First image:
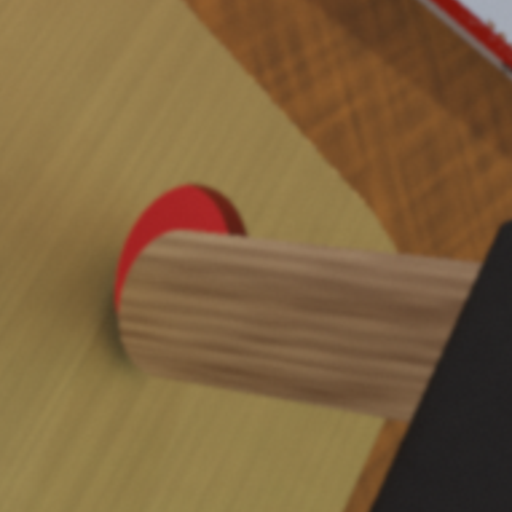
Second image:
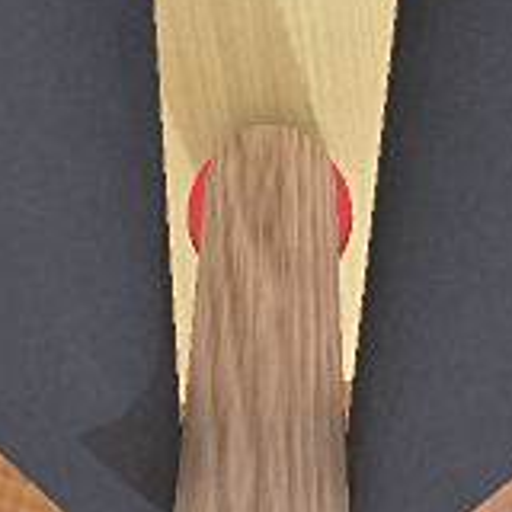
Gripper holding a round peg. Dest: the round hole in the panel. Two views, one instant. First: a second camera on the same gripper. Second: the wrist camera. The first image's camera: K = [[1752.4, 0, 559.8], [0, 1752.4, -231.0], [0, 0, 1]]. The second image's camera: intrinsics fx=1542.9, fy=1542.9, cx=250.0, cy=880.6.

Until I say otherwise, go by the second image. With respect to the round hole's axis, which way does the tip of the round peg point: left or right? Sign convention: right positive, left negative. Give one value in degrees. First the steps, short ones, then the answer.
Tip at x=270, y=192
30 mm back along its center line: x=265, y=357
If it were straight, that would be at x=265, y=357
The difference has a component of 0.0 px right
At about 12.83 px/mm, that's 0.0 / 12.83 = 0.0 mm
Its tail end leans asin(0.0 / 30) = 0° that way
Answer: 0
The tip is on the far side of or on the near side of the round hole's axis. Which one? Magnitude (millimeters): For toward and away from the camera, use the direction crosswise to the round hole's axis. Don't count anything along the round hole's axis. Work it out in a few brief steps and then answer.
The second image: tip at x=270, y=192, round hole at x=269, y=218
The first image: tip at x=174, y=303, round hole at x=186, y=275
Let g be the gap along the axis, d the offset away from the second image's camera, and s the offset to the right in the second image
s ≈ 0.0 mm
In the second image it looks -2.2 mm out along the axis: 0.41 g + 0.91 d = -2.2
In the first image it looks -0.6 mm out along the axis: 0.69 g + 0.44 d - 0.58 s = -0.6
Solving: g = 0.9 mm, d = -2.8 mm
Answer: near side, 2.8 mm
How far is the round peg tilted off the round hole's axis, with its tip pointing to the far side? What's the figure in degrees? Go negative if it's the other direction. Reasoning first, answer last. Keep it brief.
If it were straight, the round peg would be seen about 23° from end-on
It's seen about 23° from end-on
Its tail end leans 23 - 23 = 0°
Answer: 0
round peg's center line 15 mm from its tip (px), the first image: x=302, y=321
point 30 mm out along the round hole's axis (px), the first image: x=457, y=311
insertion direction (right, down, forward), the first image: [-0.81, 0.08, 0.58]
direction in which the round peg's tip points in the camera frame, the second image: [0.02, -0.73, 0.68]
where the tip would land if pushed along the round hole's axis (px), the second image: x=270, y=187
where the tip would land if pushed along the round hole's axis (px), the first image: x=165, y=301
